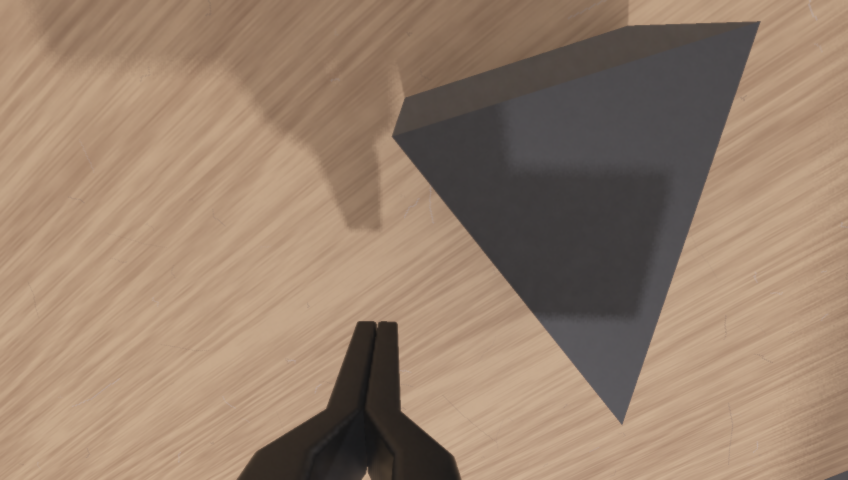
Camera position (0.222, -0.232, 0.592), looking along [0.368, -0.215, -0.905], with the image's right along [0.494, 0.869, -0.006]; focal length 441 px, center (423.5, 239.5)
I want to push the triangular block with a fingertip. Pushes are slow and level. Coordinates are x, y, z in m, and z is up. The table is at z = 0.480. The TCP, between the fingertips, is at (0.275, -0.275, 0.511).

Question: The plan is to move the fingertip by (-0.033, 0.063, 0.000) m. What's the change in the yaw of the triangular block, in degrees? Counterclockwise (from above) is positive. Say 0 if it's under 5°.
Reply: -46
